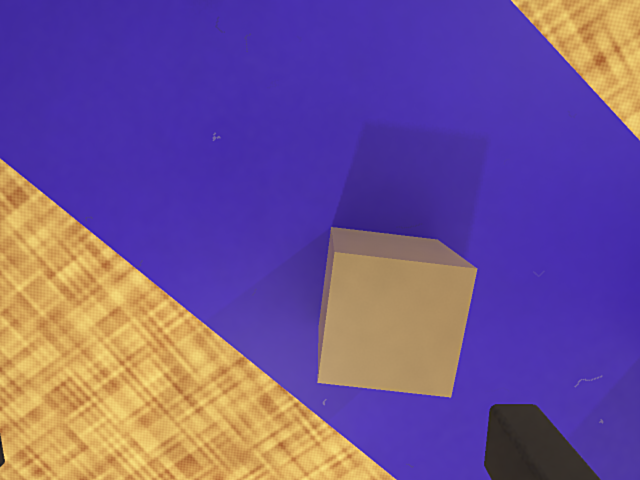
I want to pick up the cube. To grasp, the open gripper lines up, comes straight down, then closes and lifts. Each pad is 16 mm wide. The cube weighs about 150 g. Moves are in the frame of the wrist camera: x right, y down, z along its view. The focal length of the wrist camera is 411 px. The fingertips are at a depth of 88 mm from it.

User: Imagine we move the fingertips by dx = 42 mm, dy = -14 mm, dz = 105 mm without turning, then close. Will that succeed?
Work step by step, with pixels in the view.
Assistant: Open fingertips: (264, 297) and (486, 299)
Their height above the table: 25 mm
Way in: clear.
The fingers overlap it by 31 mm from their tips.
Width at the pads: 56 mm
Once gripped, the pads press on it about 5° from head-on.
Weight: about 150 g
Center of mass: (384, 302), 1 mm horizontally from the middle of where it's gripped
The pads can hold that.
Answer: Yes.
